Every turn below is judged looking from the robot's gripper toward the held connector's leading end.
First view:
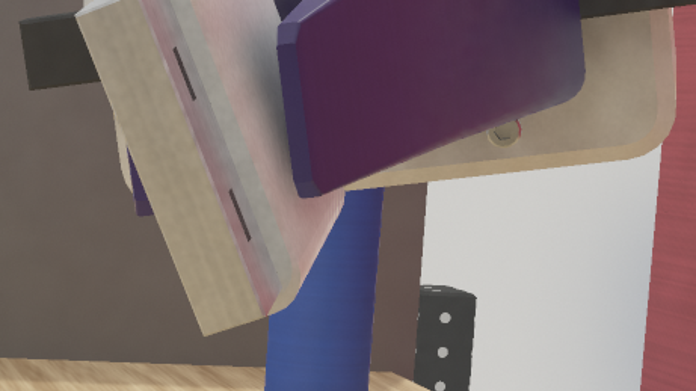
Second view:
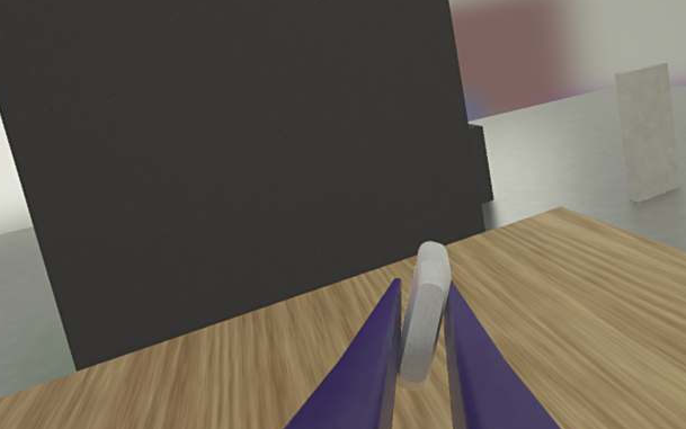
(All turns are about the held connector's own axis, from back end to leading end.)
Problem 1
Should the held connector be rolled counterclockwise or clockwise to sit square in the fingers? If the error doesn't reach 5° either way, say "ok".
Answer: Counterclockwise
